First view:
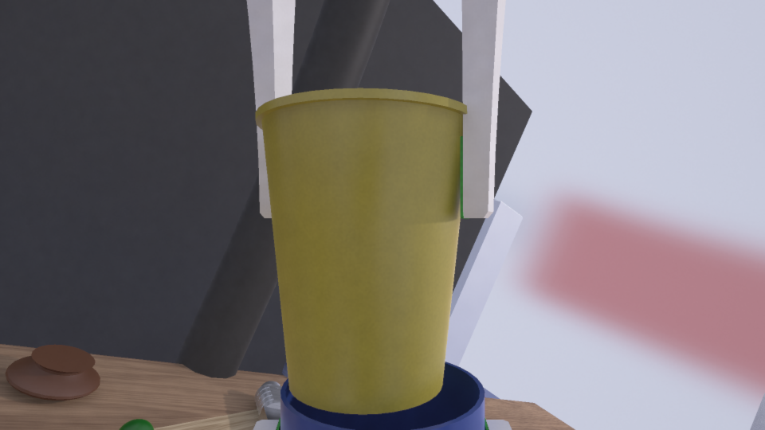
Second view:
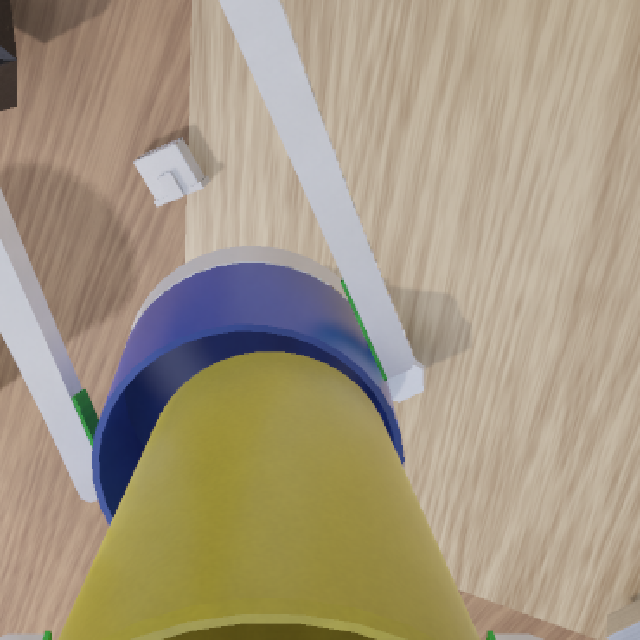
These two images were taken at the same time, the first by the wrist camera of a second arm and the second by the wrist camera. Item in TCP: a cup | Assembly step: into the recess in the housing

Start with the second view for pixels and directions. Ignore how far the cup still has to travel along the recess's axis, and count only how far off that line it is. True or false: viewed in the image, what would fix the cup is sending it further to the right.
False
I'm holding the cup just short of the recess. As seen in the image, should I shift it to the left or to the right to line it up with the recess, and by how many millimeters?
To the left, 3.8 mm
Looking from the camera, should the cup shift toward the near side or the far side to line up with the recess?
Far side
